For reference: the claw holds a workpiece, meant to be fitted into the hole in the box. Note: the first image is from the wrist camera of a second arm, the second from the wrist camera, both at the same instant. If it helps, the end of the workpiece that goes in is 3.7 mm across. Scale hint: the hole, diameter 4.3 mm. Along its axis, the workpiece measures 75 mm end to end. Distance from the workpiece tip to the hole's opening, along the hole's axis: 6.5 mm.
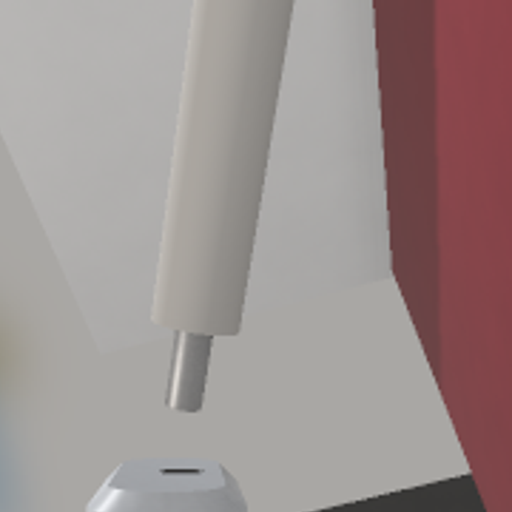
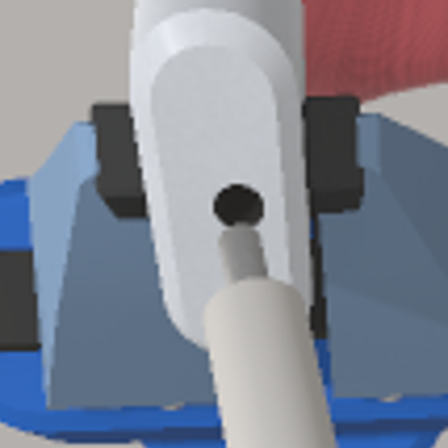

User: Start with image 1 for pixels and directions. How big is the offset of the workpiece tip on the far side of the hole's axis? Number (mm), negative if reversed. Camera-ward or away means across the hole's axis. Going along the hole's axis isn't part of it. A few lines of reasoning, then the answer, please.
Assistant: Image 1: tip at [183, 406], hole at [181, 471]
Image 2: tip at [239, 239], hole at [239, 207]
Let g be the gap along the axis, d the offset away from image 1's camera, and s the offset to the right in image 1
s ≈ 0.2 mm
In image 1 it looks 6.5 mm out along the axis: 0.99 g + 0.11 d = 6.5
In image 2 it looks 2.6 mm out along the axis: 0.55 g - 0.83 d - 0.1 s = 2.6
Solving: g = 6.4 mm, d = 1.1 mm
=> 1.1
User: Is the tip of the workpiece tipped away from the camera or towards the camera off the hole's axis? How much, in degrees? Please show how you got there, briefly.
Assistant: If it were straight, the workpiece would be seen about 88° from end-on
It's seen about 75° from end-on
Its rear end leans 88 - 75 = 13° towards the camera, so its tip points away from the camera
=> 13° away
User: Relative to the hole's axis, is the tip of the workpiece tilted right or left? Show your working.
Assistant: Tip at [183, 406]
30 mm back along its center line: [230, 89]
If it were straight, that would be at [183, 98]
The difference has a component of 45.8 px right
At about 10.63 px/mm, that's 45.8 / 10.63 = 4.3 mm
Its rear end leans asin(4.3 / 30) = 8° that way, so its tip points left
=> Left
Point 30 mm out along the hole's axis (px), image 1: [181, 163]
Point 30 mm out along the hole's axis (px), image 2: [235, 435]
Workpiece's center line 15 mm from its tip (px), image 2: [267, 378]
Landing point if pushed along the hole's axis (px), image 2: [239, 195]
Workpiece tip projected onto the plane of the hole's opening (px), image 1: [183, 470]
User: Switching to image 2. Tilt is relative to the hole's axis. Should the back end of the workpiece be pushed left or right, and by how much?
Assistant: Left, 10°
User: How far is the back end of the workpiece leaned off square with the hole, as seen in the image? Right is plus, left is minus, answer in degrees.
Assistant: 10°
